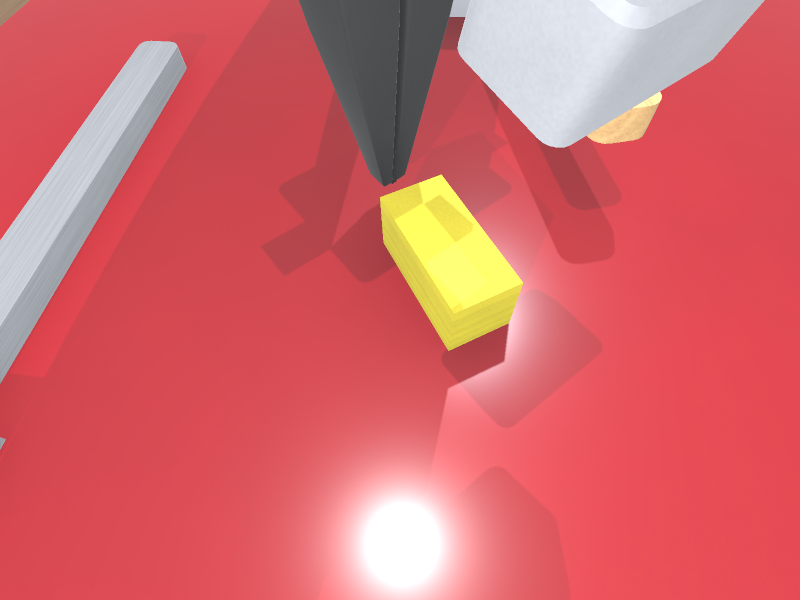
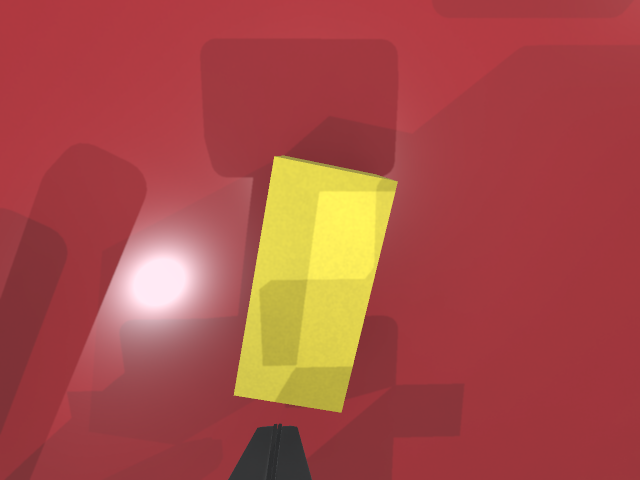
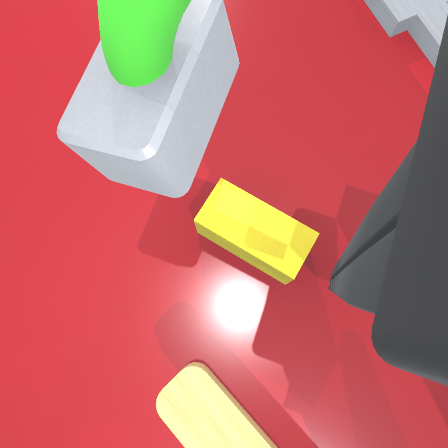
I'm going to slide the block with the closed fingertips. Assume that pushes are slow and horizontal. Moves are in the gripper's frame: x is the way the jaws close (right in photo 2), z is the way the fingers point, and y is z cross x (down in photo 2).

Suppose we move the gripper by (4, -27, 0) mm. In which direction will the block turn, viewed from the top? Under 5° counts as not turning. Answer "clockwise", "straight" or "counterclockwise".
straight

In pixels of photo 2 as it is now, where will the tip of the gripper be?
(289, 348)
